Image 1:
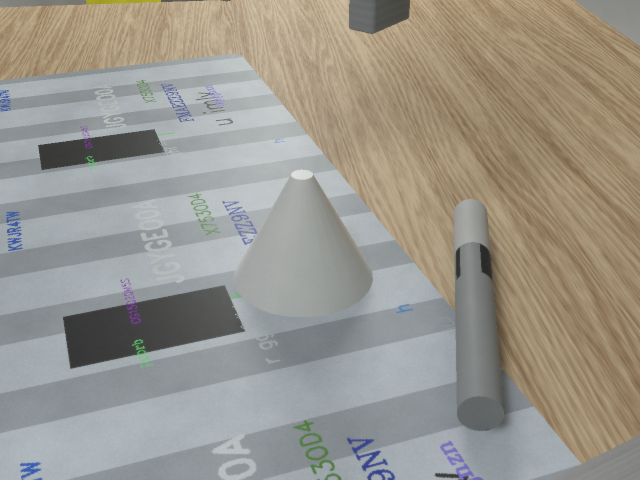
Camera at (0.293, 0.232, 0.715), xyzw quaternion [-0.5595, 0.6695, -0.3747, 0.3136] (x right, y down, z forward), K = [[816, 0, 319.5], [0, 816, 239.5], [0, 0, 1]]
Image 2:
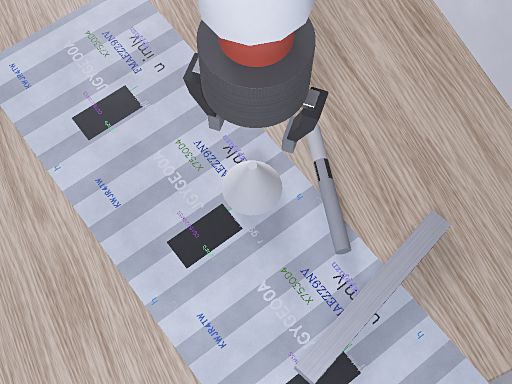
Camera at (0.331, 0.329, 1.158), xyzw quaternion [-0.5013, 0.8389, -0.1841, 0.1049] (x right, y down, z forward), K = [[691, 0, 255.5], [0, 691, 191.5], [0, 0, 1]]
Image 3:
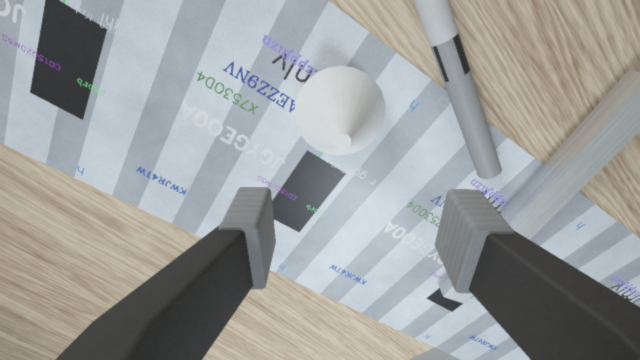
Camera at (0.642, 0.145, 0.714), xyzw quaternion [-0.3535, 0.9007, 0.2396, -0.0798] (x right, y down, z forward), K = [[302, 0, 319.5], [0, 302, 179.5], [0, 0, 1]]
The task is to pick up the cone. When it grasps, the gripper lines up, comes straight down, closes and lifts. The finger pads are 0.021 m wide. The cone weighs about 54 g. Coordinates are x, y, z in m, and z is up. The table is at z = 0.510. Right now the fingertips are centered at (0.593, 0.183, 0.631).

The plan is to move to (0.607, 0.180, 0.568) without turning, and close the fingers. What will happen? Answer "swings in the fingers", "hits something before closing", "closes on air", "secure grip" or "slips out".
closes on air
